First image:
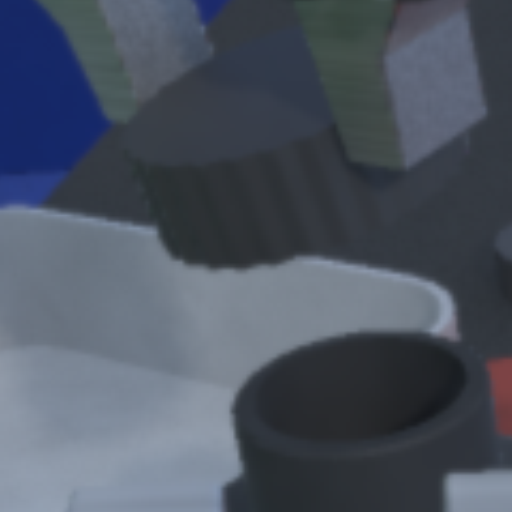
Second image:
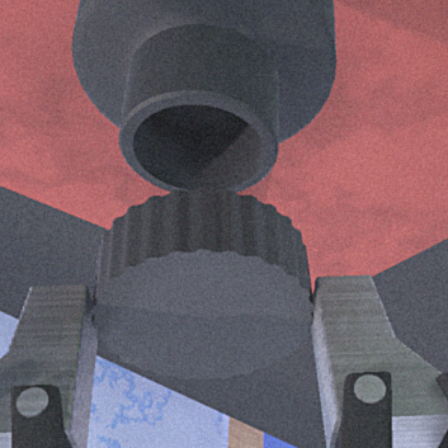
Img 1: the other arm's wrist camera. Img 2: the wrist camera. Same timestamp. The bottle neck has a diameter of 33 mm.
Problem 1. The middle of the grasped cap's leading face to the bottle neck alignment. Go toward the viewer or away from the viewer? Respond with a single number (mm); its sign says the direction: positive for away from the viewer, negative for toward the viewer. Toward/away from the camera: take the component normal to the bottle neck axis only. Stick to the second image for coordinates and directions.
0.5

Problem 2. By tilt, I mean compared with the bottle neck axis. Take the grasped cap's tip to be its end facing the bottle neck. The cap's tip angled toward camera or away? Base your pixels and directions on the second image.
away

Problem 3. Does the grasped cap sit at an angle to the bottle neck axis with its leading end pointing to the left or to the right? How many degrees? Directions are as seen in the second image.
3.5 degrees left
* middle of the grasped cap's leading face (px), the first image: (313, 184)
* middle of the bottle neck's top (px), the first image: (359, 387)
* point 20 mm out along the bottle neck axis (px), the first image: (337, 242)
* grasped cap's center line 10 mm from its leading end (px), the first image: (286, 111)
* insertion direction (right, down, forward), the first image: [0.12, 0.84, 0.54]
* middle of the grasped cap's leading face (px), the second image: (203, 263)
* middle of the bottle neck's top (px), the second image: (198, 151)
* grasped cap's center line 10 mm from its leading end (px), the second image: (203, 306)
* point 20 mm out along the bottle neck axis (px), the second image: (192, 232)
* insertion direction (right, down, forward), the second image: [0.03, -0.88, 0.47]
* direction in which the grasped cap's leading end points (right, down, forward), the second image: [-0.04, -0.80, 0.60]
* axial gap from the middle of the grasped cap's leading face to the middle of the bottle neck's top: 27.1 mm
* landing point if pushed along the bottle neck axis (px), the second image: (211, 151)
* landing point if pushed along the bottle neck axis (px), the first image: (344, 382)

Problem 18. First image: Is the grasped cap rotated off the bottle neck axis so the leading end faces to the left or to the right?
right

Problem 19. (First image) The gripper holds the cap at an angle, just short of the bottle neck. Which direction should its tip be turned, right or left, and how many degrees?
Left, 10.1 degrees
